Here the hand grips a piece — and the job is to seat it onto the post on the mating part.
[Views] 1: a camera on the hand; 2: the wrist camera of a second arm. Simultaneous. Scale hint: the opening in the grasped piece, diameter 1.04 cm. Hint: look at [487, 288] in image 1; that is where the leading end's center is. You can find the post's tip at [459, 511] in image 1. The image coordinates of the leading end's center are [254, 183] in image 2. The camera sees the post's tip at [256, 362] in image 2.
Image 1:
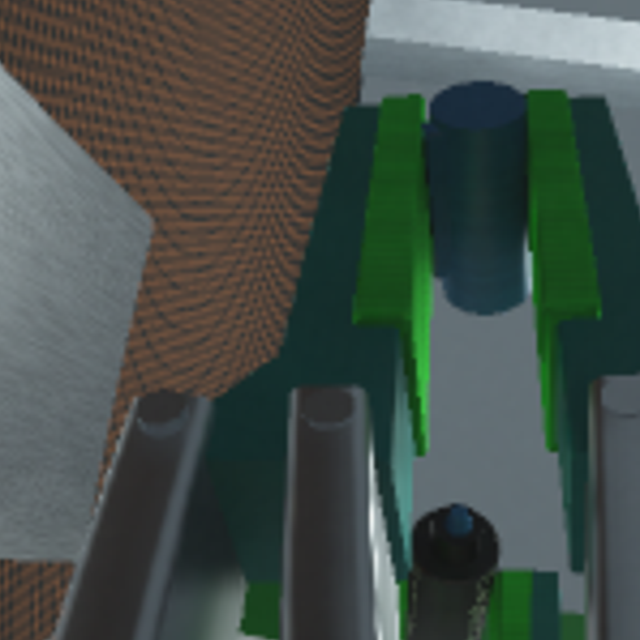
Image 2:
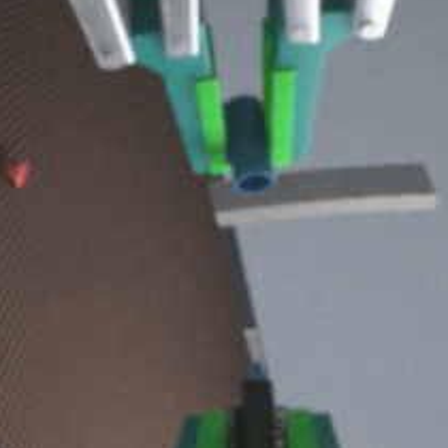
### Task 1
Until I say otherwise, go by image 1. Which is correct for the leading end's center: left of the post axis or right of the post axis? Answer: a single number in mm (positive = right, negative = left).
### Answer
-0.8
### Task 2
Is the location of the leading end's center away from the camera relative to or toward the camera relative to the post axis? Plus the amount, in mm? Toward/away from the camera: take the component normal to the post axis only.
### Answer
Away, 5.3 mm
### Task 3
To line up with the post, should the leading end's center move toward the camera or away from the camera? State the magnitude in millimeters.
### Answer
Toward, 5.3 mm
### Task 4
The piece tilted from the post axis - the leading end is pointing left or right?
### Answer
Right
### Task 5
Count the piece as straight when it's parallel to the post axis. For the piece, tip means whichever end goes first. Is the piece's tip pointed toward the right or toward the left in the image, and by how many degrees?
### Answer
Toward the right, 9°
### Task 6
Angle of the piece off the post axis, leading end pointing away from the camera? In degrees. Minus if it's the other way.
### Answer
-8
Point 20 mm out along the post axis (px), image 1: [469, 449]
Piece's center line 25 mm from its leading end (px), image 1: [479, 136]
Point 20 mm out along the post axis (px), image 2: [255, 288]
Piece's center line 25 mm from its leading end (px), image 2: [244, 117]
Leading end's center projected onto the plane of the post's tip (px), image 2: [256, 363]
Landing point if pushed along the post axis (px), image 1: [458, 485]
